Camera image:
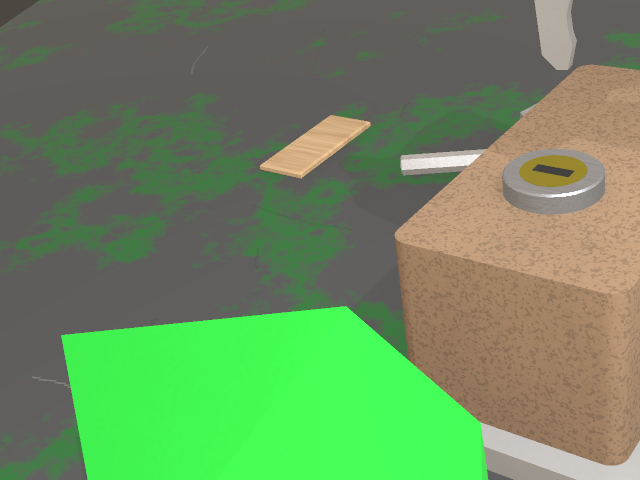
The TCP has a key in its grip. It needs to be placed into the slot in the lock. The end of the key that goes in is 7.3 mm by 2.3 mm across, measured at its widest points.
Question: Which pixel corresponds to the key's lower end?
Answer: (564, 67)
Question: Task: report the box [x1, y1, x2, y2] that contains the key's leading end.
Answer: [556, 65, 572, 70]
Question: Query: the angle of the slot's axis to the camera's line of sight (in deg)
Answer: 62°
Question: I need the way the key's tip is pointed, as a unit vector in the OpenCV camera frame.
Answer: [0.23, 0.85, 0.48]
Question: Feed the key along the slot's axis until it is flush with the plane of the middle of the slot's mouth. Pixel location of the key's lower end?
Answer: (565, 168)
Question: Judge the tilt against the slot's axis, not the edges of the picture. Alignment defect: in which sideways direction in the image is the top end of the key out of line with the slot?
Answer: Left
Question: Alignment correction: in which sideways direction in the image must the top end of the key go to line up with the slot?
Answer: Right
